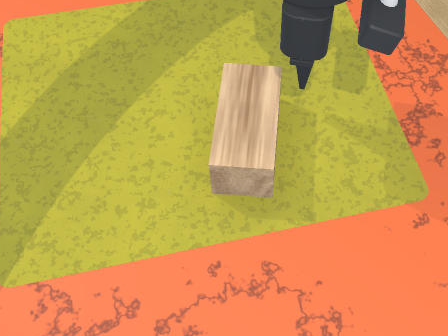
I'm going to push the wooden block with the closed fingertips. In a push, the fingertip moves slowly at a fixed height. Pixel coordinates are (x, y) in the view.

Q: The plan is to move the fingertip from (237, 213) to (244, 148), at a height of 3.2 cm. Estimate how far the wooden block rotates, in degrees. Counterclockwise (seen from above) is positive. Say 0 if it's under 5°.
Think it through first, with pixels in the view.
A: In the view, it goes mostly up.
The center of mass is at (247, 128). Projected to the push's height, it's at (247, 123).
The push's line passes through the center of mass.
Pushing up, through the center of mass, slides it with almost no turn.
Answer: 0
